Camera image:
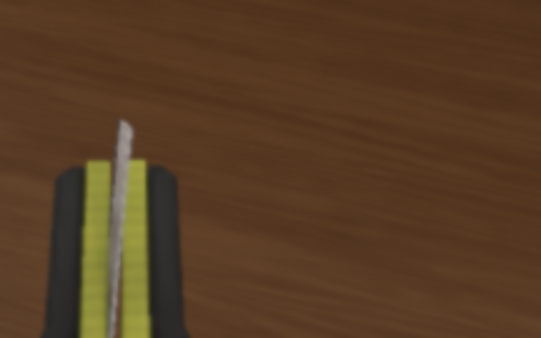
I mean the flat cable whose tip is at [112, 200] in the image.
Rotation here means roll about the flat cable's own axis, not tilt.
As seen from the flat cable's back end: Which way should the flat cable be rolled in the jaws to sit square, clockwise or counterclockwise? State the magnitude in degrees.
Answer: counterclockwise, 5°

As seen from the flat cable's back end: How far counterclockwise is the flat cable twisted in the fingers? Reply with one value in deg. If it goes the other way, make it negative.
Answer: -5

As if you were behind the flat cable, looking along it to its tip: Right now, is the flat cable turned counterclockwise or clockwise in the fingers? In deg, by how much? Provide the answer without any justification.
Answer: clockwise, 5°
